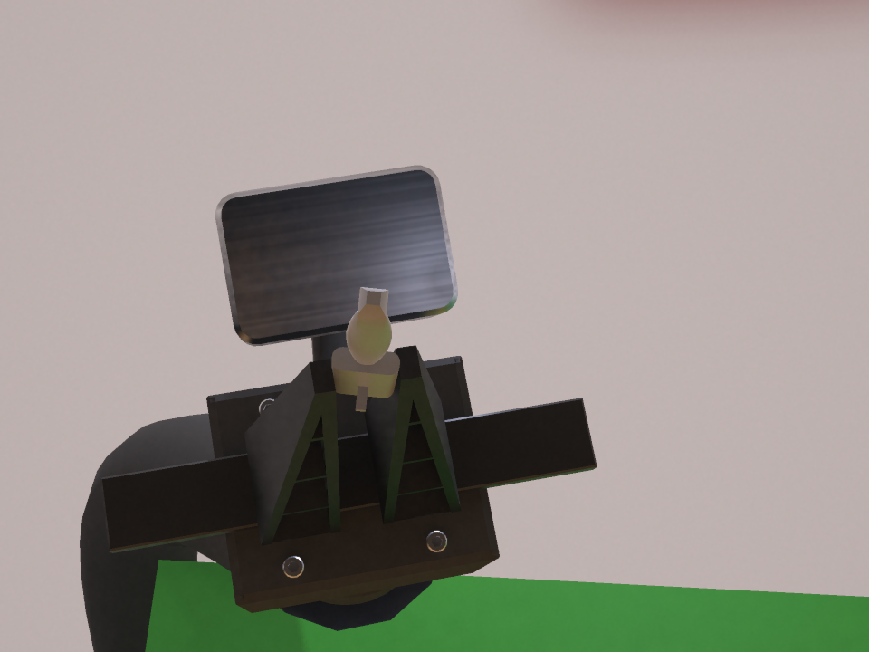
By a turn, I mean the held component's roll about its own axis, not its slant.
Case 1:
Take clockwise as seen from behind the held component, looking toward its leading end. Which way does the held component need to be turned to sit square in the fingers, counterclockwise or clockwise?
Clockwise
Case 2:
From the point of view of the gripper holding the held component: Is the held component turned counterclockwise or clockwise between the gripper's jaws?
Counterclockwise
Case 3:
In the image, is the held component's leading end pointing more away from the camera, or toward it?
Toward
